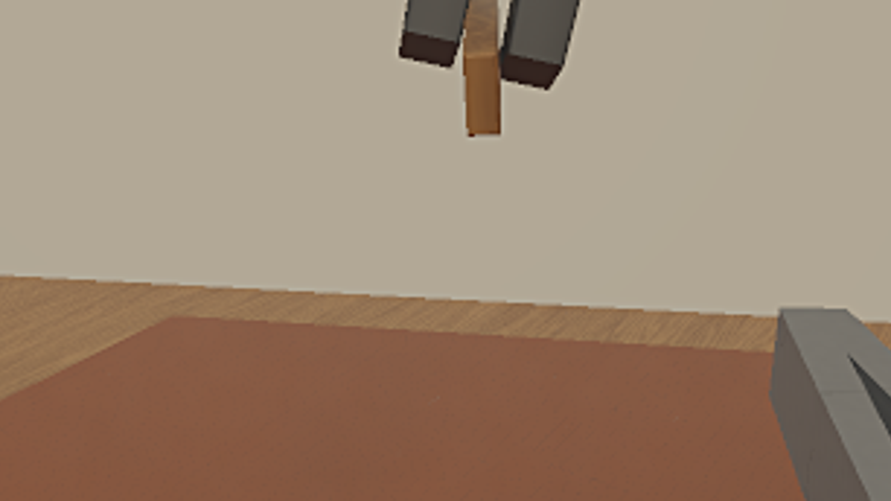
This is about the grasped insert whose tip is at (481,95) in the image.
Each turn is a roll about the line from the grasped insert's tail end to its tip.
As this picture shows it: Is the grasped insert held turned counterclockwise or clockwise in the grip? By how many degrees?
counterclockwise, 15 deg
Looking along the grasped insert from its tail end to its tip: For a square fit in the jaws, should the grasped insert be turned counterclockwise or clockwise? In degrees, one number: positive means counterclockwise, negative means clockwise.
15
